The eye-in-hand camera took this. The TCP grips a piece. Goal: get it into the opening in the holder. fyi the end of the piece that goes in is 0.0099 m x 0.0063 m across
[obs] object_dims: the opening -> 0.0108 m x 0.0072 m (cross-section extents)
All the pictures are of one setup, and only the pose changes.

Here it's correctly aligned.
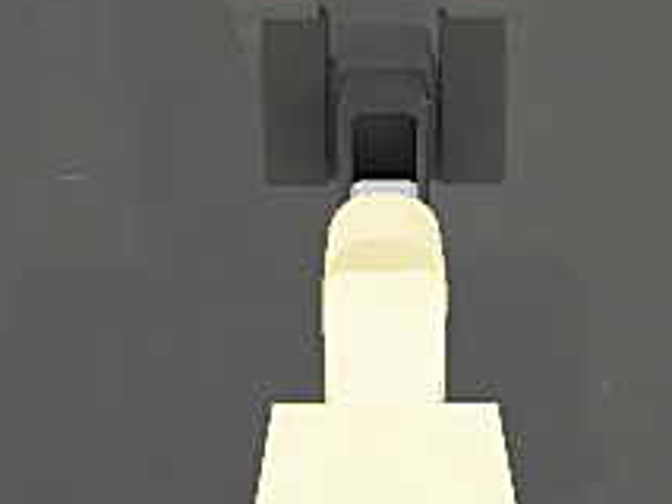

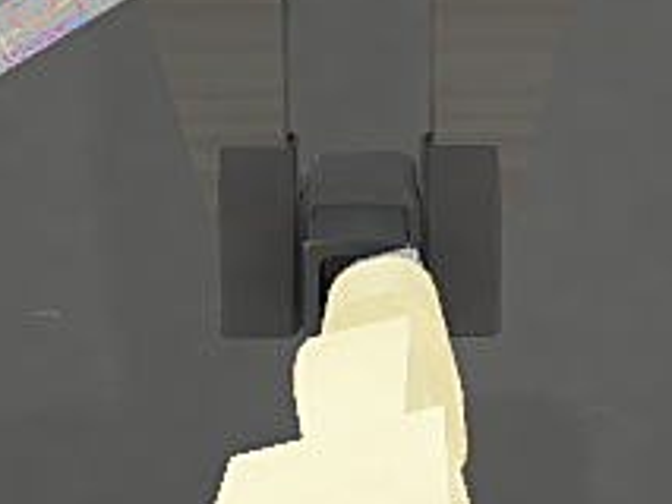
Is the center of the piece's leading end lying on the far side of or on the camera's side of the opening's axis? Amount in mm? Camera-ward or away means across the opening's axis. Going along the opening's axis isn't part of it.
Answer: 1 mm to the camera's side
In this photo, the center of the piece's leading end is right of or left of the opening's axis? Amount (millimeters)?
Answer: 4 mm right
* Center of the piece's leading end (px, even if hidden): (397, 301)

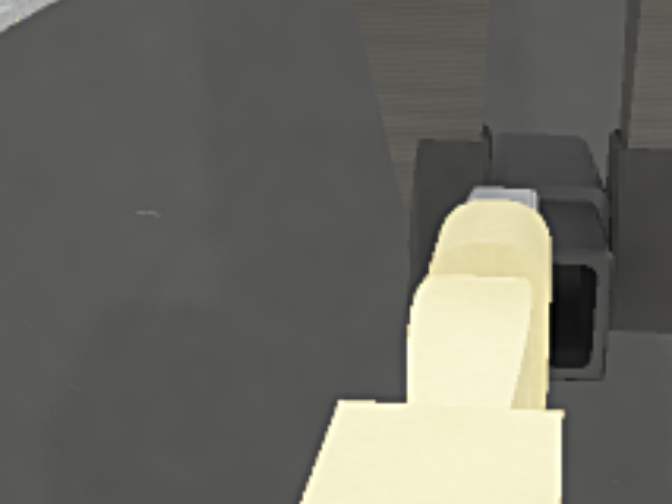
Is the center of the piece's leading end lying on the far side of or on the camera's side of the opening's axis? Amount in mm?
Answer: 10 mm to the camera's side
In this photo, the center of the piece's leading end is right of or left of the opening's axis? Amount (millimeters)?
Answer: 4 mm left
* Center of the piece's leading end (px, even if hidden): (503, 237)

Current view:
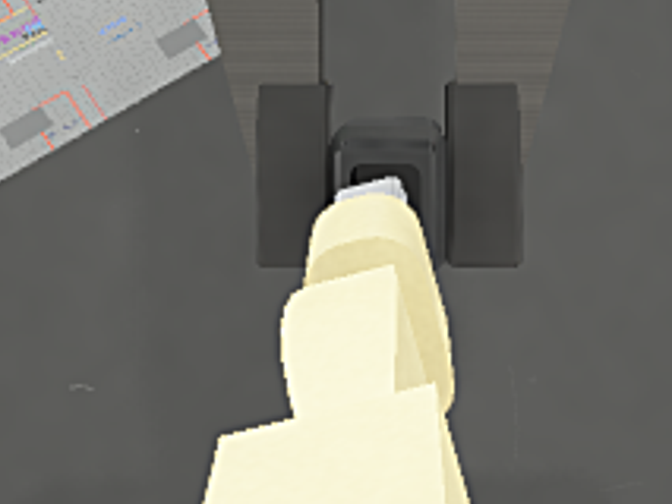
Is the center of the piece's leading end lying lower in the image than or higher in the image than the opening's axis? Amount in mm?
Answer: 0 mm
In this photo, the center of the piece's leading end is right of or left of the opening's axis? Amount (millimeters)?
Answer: 0 mm
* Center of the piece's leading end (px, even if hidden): (380, 231)

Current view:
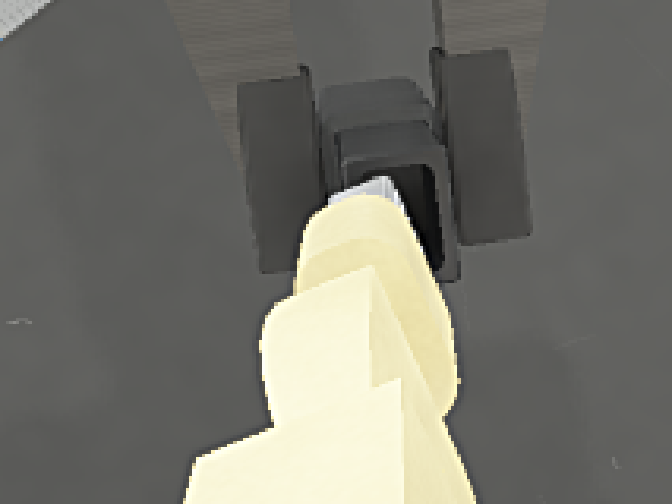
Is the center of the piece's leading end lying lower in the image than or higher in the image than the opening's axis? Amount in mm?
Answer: 0 mm
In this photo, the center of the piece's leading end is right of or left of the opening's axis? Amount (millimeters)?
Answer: 3 mm left
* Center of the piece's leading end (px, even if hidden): (378, 231)

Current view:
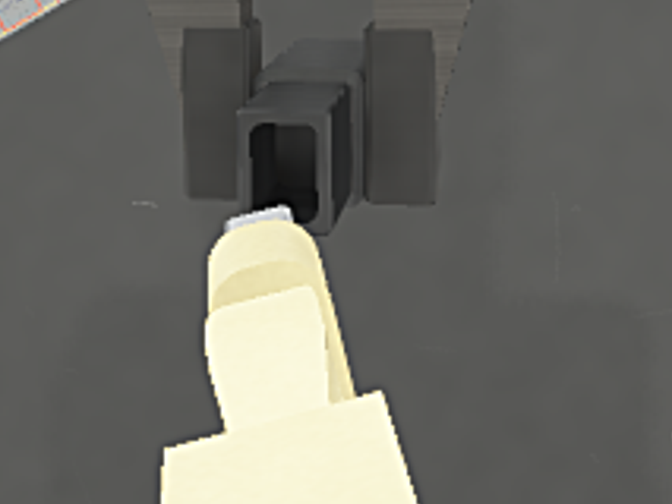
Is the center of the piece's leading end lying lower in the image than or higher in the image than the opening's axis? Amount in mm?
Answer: 4 mm lower
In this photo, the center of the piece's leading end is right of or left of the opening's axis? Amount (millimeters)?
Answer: 2 mm right
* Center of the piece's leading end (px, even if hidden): (268, 260)
